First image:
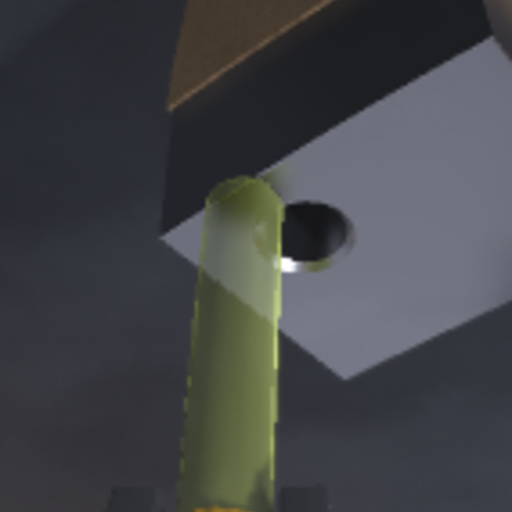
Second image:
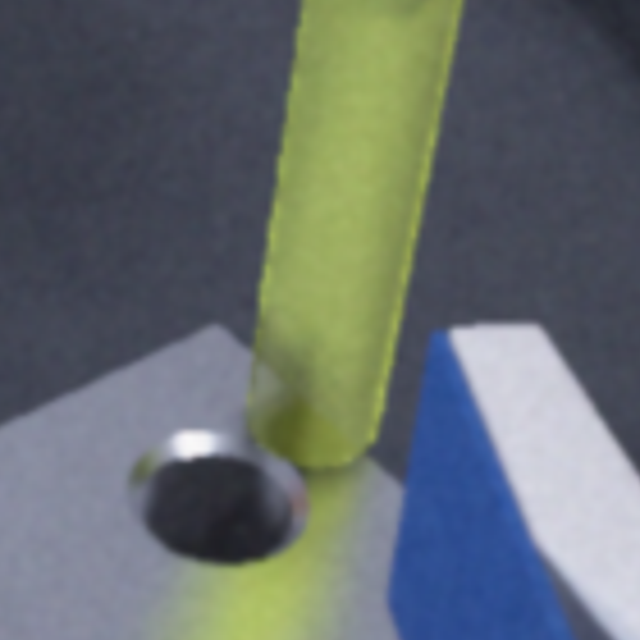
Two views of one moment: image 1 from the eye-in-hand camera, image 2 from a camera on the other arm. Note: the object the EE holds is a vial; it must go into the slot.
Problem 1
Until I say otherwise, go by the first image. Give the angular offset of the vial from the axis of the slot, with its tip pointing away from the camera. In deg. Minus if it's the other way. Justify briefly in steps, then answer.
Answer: If it were straight, the vial would be seen about 42° from end-on
It's seen about 44° from end-on
Its back end leans 44 - 42 = 2° further from the camera, so its tip points nearer to the camera
Final answer: -2
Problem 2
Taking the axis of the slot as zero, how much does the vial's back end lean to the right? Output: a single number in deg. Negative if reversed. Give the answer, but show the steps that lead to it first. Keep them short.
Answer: Tip at [244, 202]
30 mm back along its center line: [233, 368]
If it were straight, that would be at [240, 363]
The difference has a component of 8.2 px to the left
At about 8.04 px/mm, that's 8.2 / 8.04 = 1.0 mm
Its back end leans asin(1.0 / 30) = 2° that way, so its tip points to the right
Final answer: -2
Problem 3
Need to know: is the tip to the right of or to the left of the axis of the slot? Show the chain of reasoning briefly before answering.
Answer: Tip at [244, 202], slot at [305, 238]
Gap along the axis ≈ 0.4 mm
Pushed straight in, it lands at [244, 200]
Its miss has a component of 60.7 px to the left
Scale that way ≈ 6.92 px/mm
Offset = 60.7 / 6.92 = 8.8 mm
Final answer: Left
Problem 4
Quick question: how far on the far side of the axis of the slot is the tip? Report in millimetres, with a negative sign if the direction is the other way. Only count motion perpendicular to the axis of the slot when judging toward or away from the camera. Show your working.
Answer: The first image: tip at [244, 202], slot at [305, 238]
The second image: tip at [309, 427], slot at [217, 498]
Let g be the gap along the axis, d the offset away from the first image's camera, and s the offset to the right in the first image
s ≈ -8.8 mm
In the first image it looks -5.5 mm out along the axis: 0.69 g + 0.72 d + 0.03 s = -5.5
In the second image it looks 6.3 mm across the axis (right is positive): -0.99 d + 0.14 s = 6.3
Solving: g = 0.4 mm, d = -7.6 mm
Final answer: -7.6
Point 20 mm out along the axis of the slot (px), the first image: [308, 339]
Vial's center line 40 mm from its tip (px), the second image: [378, 22]
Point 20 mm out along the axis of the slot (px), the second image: [252, 317]
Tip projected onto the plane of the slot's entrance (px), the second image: [308, 430]
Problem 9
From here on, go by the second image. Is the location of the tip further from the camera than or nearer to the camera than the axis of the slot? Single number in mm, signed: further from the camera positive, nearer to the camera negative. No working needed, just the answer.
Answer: 9.9
